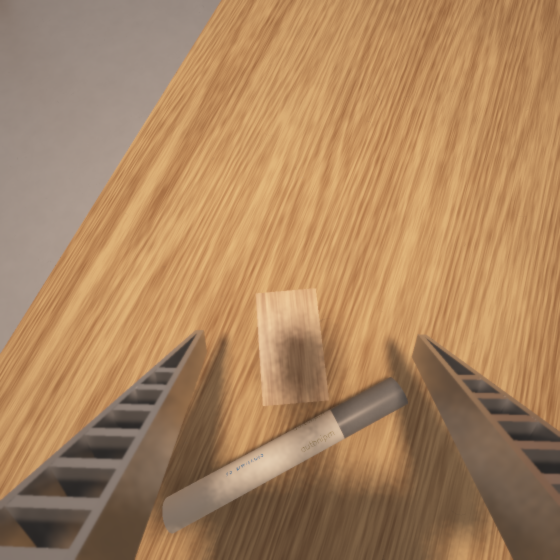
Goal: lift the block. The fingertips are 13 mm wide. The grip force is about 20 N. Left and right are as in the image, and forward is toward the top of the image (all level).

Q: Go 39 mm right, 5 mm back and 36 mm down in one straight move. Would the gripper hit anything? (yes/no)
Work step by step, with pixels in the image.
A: Path of the gripper's tip: [308, 343] to [372, 353]
Height above the table: 51 mm to 15 mm
After 31 mm, a finger hits the block at [259, 347].
Answer: yes
